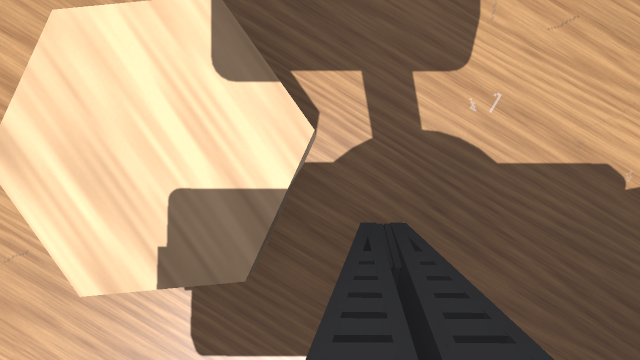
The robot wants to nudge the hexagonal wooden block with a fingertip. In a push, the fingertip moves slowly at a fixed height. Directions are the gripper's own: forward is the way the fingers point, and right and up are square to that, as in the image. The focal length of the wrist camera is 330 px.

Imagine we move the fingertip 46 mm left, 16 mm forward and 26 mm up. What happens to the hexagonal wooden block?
It slides, and turns counterclockwise by about 15° (seen from above).

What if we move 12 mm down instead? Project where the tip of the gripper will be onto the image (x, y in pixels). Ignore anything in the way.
(377, 270)
